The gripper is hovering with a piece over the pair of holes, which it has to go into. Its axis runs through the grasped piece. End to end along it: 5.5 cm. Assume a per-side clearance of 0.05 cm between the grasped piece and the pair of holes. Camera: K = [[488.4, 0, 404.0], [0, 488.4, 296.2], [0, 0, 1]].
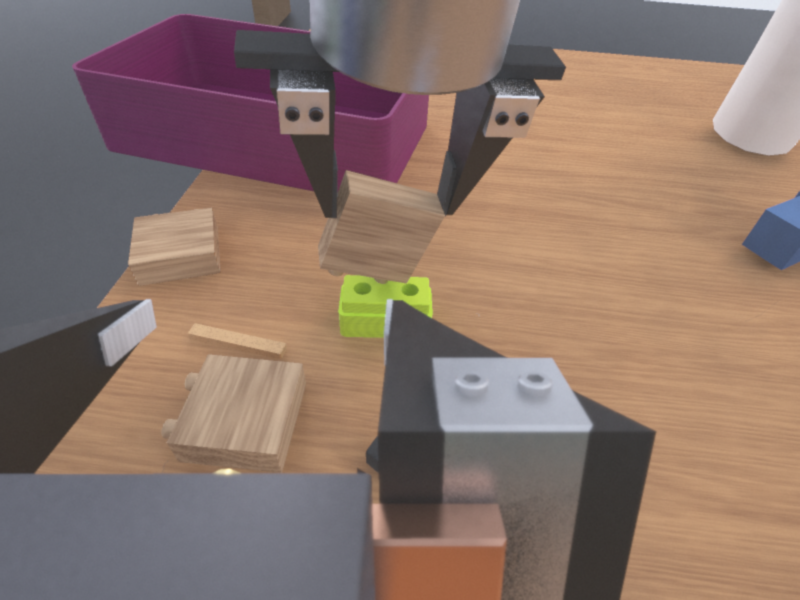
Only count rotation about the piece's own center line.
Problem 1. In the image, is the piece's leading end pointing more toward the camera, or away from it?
Away
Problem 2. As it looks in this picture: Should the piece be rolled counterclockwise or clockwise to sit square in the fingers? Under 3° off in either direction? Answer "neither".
neither
